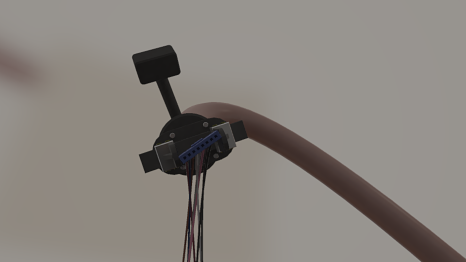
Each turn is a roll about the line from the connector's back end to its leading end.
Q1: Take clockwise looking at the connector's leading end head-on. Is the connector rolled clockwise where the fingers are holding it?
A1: No
